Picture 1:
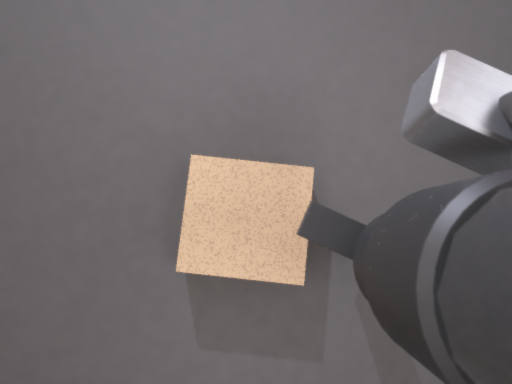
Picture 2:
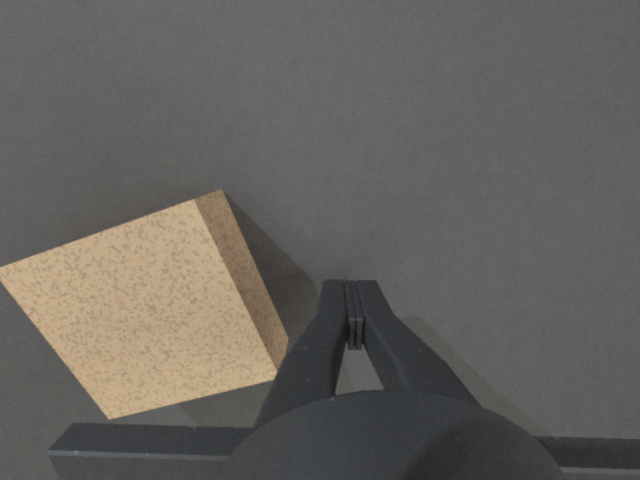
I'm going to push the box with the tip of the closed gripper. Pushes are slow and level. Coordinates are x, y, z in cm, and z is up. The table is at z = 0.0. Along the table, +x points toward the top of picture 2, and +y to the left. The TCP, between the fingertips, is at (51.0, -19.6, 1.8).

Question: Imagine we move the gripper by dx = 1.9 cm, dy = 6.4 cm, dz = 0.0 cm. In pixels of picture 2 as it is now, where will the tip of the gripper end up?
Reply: (207, 252)

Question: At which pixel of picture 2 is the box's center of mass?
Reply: (162, 309)

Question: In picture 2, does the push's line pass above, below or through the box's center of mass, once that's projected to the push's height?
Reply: Above it

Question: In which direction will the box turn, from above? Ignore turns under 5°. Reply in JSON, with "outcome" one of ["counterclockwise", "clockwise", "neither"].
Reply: {"outcome": "counterclockwise"}
